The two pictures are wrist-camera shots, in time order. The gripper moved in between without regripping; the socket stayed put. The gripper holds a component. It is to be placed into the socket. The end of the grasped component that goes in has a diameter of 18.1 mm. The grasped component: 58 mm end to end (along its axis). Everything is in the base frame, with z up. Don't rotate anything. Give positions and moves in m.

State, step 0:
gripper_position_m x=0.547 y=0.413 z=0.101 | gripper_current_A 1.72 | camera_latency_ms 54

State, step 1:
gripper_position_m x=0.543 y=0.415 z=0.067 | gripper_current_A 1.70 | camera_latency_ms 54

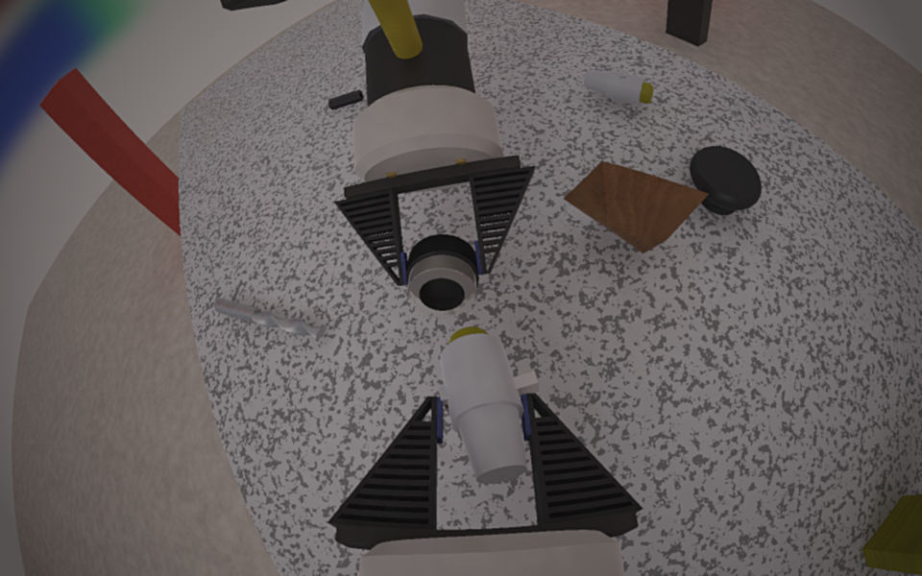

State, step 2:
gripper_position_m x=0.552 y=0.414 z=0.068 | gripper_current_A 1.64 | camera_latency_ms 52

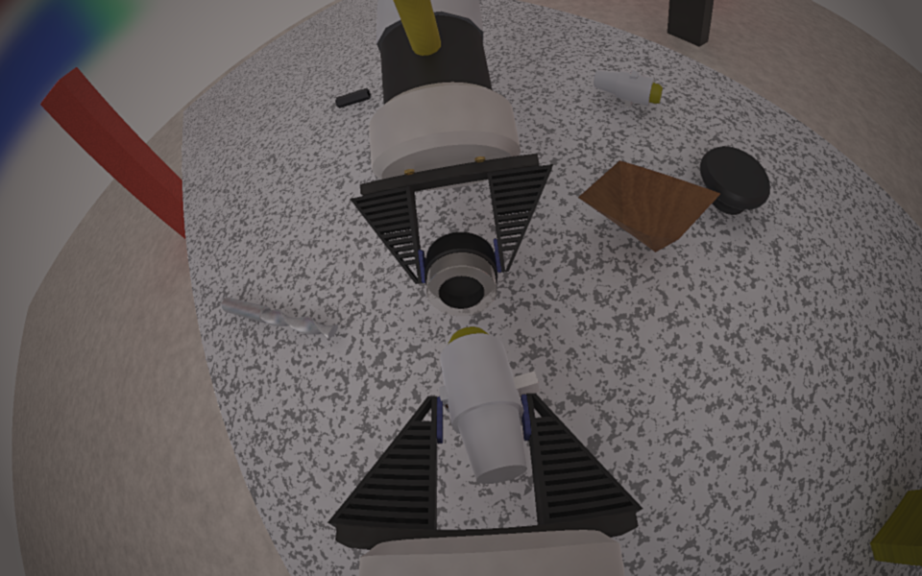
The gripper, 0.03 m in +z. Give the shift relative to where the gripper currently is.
x=0.000 y=0.000 z=0.030
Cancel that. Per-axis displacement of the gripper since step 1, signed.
x=0.009 y=-0.001 z=0.001
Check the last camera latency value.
52 ms
